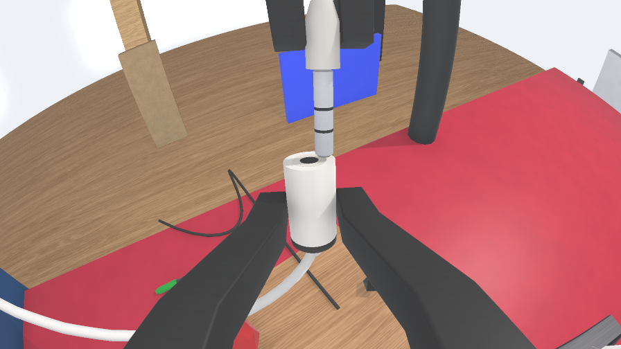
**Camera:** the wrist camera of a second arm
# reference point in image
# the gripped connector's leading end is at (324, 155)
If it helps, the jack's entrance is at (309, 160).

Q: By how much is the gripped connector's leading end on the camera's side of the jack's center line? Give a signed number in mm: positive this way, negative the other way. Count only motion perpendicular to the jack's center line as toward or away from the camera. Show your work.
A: Leading end at (324, 155), jack at (309, 160)
Gap along the axis ≈ 1.4 mm
Pushed straight in, it lands at (324, 158)
Its miss has a component of 0.7 px further from the camera
Scale that way ≈ 1.03 px/mm
Offset = 0.7 / 1.03 = 0.7 mm
Final answer: -0.7
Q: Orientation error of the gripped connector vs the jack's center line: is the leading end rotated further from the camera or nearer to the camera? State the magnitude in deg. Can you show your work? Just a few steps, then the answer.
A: Leading end at (324, 155)
50 mm back along its center line: (321, 6)
If it were straight, that would be at (317, 7)
The difference has a component of 1.0 px nearer to the camera
At about 0.54 px/mm, that's 1.0 / 0.54 = 1.9 mm
Its tail end leans asin(1.9 / 50) = 2° that way, so its leading end points further from the camera
Final answer: 2° further
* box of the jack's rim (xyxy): [299, 156, 318, 163]
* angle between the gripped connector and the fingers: 12°
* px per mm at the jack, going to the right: 2.9
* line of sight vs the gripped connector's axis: 68°
